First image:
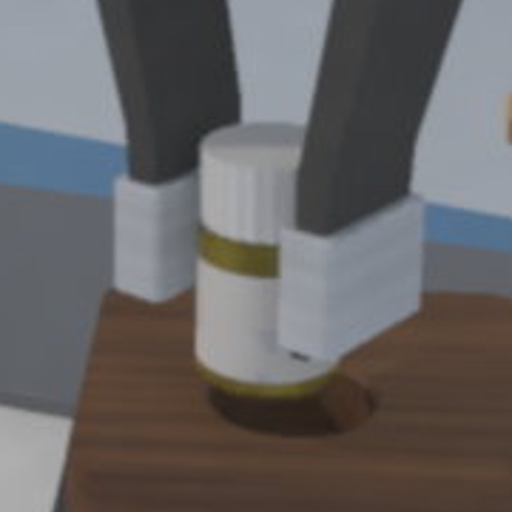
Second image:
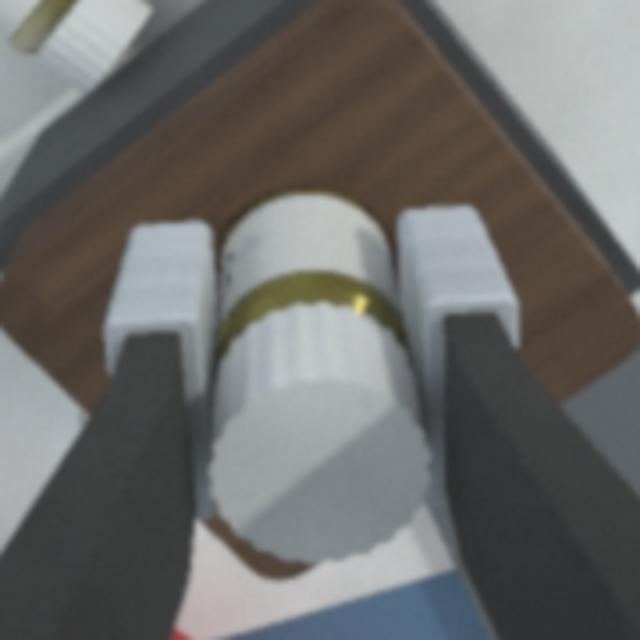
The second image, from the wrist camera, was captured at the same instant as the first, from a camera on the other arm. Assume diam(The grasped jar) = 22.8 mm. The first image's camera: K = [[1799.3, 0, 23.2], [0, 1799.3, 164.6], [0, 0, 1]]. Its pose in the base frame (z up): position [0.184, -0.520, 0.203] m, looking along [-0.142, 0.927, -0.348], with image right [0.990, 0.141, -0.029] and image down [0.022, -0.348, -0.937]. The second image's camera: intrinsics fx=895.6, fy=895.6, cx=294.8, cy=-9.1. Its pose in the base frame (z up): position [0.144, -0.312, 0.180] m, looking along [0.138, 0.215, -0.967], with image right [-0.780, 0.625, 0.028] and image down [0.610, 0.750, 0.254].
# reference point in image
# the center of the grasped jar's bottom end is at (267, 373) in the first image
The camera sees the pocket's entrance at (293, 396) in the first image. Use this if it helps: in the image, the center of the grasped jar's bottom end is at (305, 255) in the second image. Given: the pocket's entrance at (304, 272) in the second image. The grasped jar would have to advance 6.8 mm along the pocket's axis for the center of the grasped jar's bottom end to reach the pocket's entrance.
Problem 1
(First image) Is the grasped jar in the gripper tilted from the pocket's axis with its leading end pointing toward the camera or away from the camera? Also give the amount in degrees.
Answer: 0°
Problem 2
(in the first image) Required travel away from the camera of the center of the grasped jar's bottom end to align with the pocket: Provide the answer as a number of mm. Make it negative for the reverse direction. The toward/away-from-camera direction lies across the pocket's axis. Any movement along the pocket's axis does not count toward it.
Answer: 6
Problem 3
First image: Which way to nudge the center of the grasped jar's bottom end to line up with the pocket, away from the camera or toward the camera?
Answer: away
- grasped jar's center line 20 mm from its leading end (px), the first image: (269, 259)
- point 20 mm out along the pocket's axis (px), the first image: (296, 285)
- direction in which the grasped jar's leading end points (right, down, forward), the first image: [0.03, 0.94, 0.35]
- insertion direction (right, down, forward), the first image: [0.03, 0.94, 0.35]
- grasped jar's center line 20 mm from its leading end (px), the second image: (311, 347)
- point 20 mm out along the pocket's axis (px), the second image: (309, 360)
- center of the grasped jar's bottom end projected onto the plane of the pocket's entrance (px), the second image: (303, 230)
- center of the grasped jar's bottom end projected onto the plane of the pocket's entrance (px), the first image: (266, 410)
